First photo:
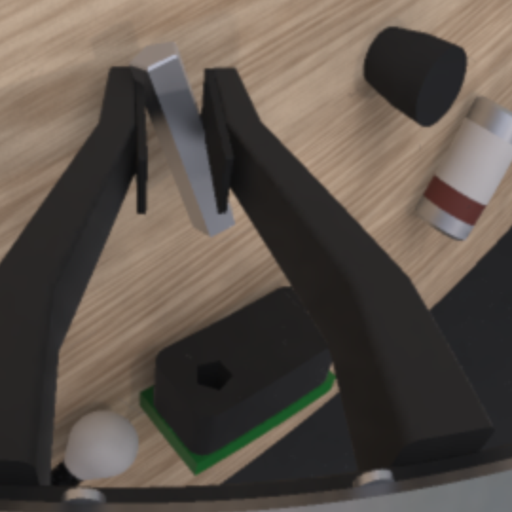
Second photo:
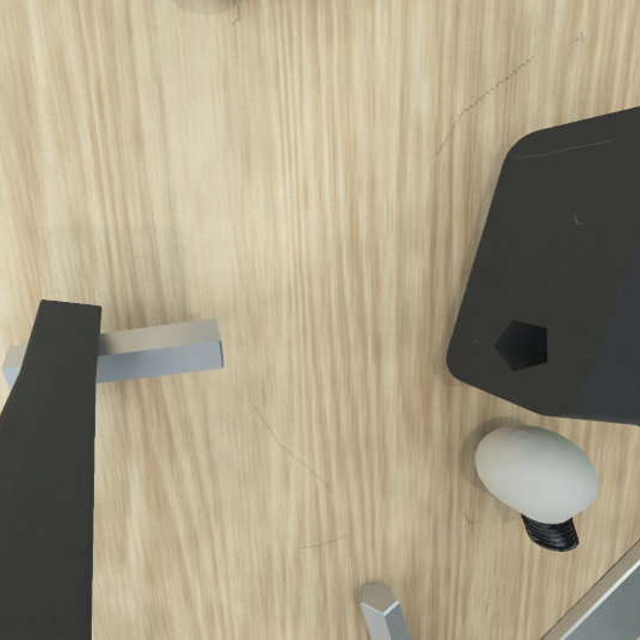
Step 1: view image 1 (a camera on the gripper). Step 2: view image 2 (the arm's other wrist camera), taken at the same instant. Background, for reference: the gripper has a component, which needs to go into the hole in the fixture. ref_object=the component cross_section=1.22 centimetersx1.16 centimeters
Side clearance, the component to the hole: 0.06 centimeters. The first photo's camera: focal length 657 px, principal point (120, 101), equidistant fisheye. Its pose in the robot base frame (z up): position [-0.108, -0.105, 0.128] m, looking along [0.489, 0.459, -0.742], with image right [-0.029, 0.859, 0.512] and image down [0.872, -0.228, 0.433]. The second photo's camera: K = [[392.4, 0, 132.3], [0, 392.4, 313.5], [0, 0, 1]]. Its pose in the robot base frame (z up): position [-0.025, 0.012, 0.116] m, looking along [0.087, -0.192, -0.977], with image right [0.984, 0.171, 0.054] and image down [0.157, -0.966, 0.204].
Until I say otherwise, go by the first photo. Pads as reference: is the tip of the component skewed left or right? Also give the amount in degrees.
20° right
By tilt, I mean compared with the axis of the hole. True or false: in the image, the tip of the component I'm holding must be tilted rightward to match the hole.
False
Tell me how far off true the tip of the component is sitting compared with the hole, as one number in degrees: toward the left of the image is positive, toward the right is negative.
-19°
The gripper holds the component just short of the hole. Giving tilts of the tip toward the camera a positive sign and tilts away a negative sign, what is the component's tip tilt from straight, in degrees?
-4°
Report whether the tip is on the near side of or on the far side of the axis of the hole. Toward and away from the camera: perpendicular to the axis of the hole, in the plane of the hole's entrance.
Near side
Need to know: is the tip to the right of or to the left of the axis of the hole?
Left
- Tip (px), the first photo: (215, 222)
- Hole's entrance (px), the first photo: (213, 375)
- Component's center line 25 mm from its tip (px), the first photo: (190, 152)
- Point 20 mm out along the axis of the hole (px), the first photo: (218, 341)
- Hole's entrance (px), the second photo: (521, 345)
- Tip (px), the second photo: (220, 343)
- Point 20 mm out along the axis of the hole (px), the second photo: (449, 337)
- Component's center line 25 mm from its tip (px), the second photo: (120, 356)
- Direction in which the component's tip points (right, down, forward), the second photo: [0.98, -0.14, -0.14]
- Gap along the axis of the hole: 78 mm
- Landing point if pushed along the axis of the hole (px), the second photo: (514, 375)
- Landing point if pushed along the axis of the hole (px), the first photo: (196, 386)
